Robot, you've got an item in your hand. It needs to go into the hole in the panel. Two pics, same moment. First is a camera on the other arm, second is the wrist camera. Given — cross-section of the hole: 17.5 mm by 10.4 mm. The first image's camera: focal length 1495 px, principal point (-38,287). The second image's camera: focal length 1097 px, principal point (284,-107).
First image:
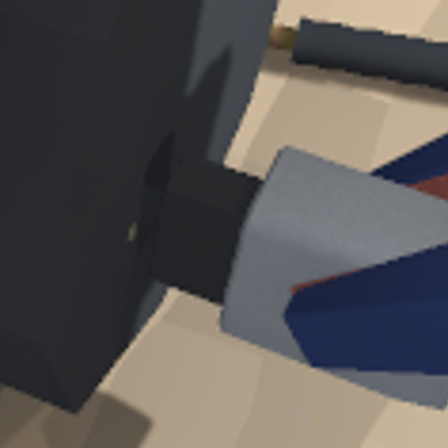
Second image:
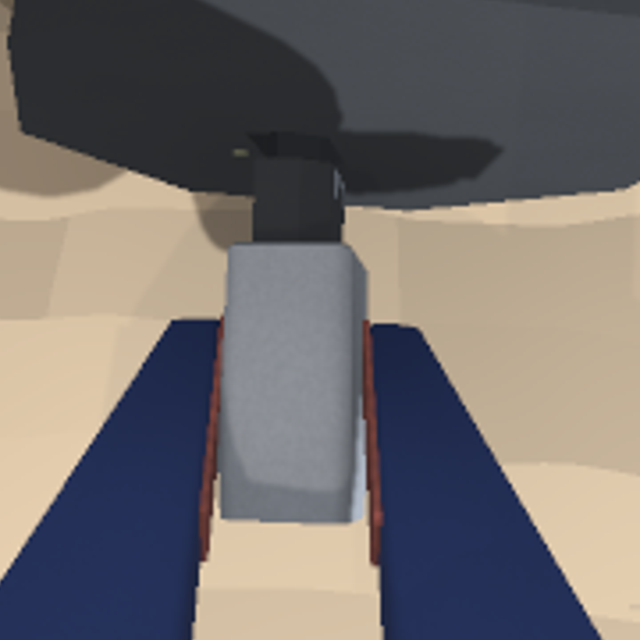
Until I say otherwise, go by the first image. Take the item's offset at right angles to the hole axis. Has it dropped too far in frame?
Yes

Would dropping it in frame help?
No

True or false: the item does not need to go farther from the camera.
True

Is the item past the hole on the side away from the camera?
Yes
